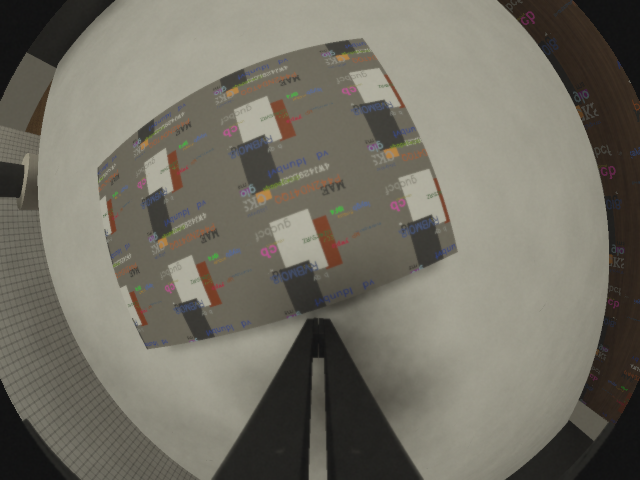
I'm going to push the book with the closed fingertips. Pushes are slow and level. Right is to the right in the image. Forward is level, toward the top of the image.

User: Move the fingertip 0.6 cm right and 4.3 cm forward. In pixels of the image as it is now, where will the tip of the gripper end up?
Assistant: (330, 246)

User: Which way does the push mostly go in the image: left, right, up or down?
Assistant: up

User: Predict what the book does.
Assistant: It slides, and turns counterclockwise by about 15° (seen from above).
